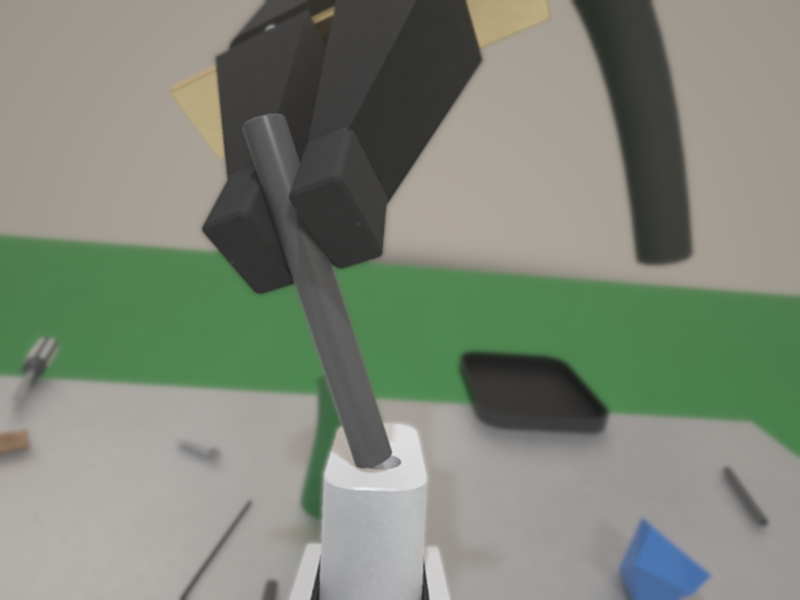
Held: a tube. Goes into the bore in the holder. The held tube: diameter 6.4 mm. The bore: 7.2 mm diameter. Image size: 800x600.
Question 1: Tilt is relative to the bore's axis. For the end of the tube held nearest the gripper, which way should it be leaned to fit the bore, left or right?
right
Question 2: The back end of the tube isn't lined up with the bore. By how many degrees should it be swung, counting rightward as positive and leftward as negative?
+19°
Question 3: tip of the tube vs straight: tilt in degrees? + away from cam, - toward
+5°
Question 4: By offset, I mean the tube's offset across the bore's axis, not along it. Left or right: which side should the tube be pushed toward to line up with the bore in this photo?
right
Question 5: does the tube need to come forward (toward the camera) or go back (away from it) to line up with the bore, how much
back, 2.4 mm
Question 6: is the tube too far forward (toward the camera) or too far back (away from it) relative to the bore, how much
too far forward, 2.4 mm
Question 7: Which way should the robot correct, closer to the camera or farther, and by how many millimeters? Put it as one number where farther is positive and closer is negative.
+2.4 mm
